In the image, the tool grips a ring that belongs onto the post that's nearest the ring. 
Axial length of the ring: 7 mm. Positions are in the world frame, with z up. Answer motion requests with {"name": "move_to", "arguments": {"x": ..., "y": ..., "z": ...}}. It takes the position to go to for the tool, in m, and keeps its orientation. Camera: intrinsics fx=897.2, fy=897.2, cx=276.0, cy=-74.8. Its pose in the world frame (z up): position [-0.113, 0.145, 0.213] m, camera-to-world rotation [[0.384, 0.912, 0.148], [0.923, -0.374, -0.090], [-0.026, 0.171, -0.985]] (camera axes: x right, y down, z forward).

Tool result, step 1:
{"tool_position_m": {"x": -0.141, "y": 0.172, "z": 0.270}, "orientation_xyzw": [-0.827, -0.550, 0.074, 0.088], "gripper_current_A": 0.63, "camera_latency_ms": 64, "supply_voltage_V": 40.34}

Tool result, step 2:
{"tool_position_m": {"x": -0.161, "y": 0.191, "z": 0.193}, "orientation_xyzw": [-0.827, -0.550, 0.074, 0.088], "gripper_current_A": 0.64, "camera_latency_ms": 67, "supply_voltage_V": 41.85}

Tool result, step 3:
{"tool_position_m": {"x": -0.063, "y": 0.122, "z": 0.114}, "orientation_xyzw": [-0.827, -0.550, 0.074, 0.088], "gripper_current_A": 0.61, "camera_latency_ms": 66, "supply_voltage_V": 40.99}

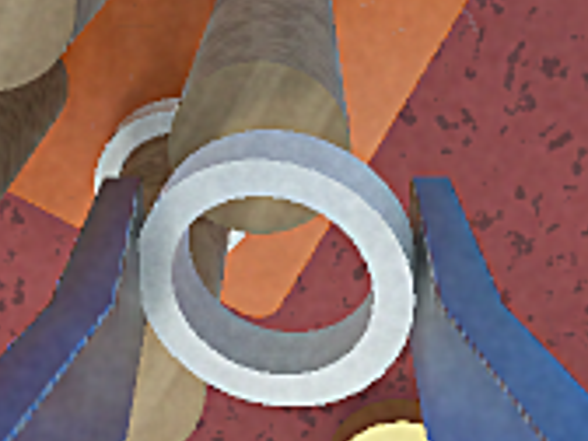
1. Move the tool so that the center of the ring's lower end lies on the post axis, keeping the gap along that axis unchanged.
{"name": "move_to", "arguments": {"x": -0.074, "y": 0.123, "z": 0.114}}
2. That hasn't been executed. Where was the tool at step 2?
{"x": -0.161, "y": 0.191, "z": 0.193}
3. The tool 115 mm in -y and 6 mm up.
{"name": "move_to", "arguments": {"x": -0.063, "y": 0.007, "z": 0.120}}
